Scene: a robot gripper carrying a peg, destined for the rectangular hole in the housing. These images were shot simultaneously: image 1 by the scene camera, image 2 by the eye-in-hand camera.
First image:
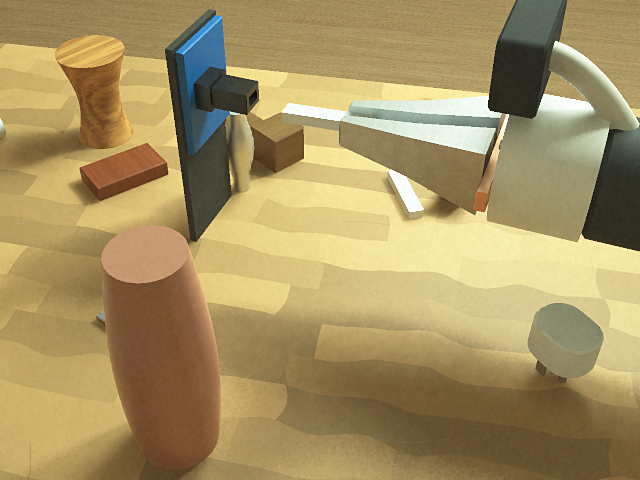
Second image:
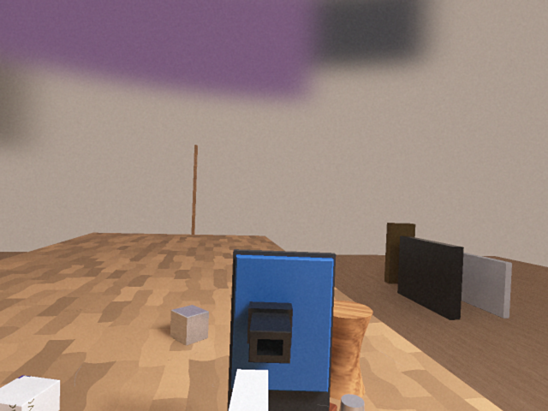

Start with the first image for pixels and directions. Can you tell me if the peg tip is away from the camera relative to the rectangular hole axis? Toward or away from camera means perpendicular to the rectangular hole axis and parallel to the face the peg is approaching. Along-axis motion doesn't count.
no
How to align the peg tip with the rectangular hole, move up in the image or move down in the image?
up
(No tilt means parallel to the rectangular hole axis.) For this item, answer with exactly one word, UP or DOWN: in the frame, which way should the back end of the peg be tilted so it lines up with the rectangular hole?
DOWN
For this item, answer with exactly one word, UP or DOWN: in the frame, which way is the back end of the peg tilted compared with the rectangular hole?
UP
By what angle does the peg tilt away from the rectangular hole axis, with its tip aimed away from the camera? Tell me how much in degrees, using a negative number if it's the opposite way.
2
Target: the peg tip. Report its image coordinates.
[285, 112]
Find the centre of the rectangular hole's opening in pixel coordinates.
[253, 98]
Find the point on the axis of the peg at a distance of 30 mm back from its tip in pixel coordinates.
[334, 119]
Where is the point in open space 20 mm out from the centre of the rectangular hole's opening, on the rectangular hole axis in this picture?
[284, 104]
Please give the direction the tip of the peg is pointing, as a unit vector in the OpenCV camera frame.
[-0.93, -0.19, 0.30]
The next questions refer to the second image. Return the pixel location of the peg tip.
[252, 379]
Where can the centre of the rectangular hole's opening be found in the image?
[270, 347]
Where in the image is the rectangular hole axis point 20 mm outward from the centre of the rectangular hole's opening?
[270, 372]
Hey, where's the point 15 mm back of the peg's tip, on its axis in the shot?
[250, 403]
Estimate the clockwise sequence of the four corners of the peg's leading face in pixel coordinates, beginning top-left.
[237, 369], [268, 370], [267, 389], [236, 389]
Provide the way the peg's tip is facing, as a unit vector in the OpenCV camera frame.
[-0.02, 0.04, 1.00]
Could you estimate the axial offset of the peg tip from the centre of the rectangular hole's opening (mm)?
24 mm
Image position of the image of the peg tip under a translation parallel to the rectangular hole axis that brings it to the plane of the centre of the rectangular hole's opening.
[255, 349]
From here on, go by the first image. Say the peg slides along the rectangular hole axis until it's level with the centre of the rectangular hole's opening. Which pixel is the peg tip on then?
[248, 104]
